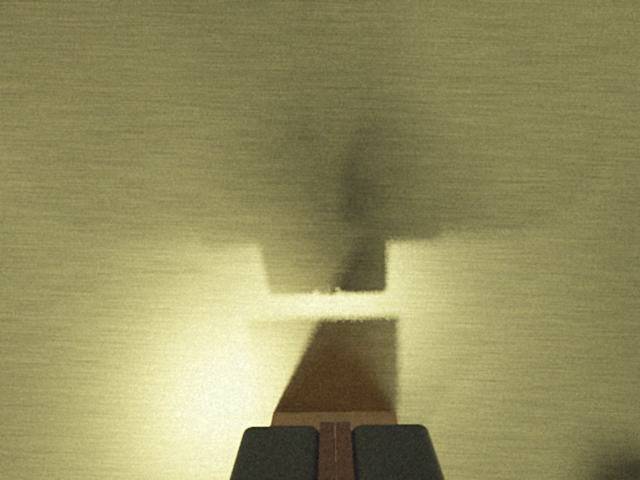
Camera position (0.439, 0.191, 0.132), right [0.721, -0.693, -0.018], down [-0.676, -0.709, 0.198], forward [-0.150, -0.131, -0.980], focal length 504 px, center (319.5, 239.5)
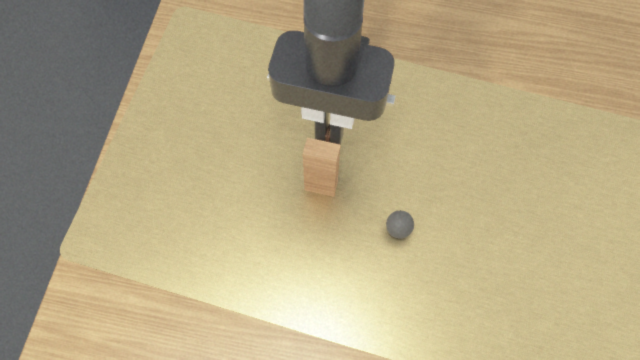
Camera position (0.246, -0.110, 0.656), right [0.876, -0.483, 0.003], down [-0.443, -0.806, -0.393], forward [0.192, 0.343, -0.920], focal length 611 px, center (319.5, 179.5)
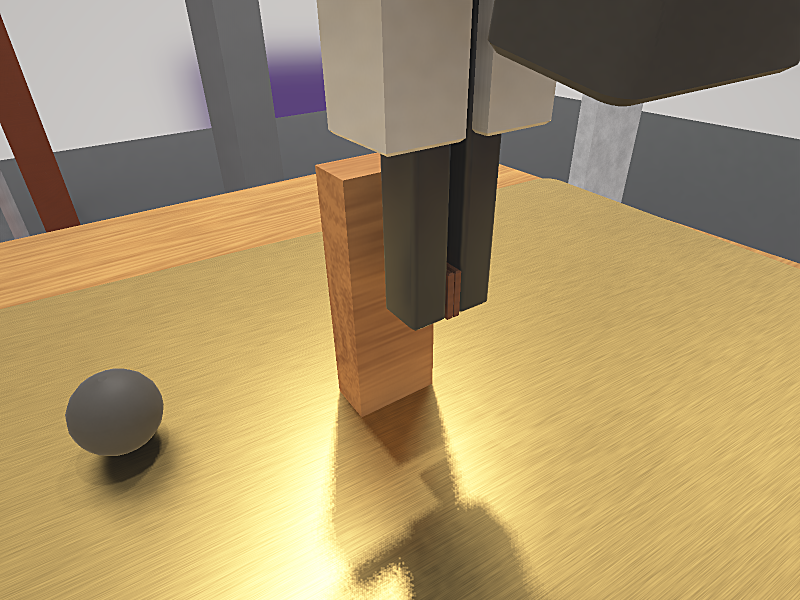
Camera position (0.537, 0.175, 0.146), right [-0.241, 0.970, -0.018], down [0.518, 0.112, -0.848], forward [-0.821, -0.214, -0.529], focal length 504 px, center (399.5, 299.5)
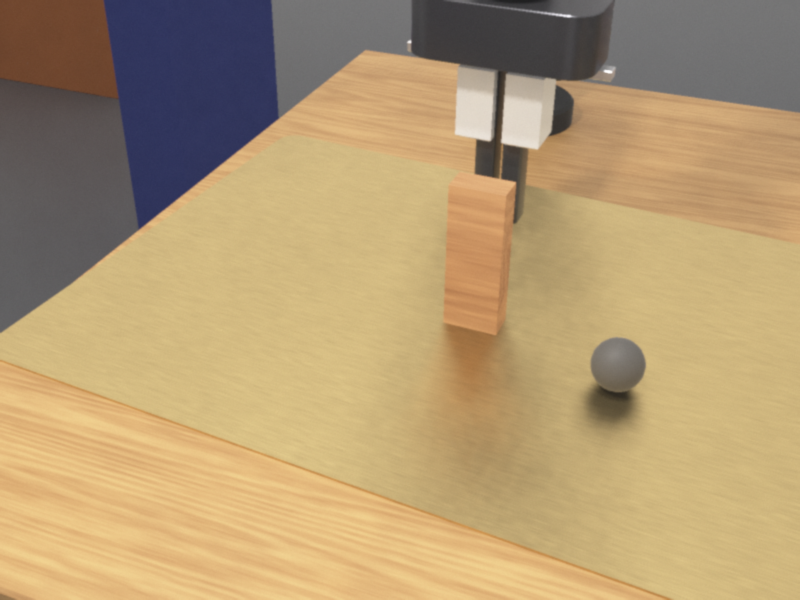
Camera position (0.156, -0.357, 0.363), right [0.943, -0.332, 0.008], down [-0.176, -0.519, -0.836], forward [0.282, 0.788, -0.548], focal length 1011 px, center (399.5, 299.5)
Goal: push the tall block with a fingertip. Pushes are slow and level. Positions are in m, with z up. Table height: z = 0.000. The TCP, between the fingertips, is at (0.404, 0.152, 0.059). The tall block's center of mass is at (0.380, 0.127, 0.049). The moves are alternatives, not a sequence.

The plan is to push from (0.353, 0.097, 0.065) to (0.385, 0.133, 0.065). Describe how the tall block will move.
It starts to tip over.

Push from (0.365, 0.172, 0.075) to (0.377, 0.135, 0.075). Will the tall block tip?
Yes.

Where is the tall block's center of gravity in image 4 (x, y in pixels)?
(478, 255)

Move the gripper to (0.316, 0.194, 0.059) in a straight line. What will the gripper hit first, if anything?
Nothing

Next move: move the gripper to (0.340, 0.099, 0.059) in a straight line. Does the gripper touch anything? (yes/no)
yes

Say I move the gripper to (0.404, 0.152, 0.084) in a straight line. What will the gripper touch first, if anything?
Nothing
